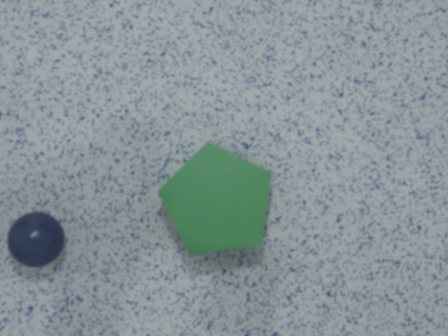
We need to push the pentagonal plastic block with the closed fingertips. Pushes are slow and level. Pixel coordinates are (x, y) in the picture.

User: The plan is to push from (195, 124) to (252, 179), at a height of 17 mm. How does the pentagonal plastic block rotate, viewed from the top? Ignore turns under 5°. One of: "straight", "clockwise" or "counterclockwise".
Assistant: clockwise
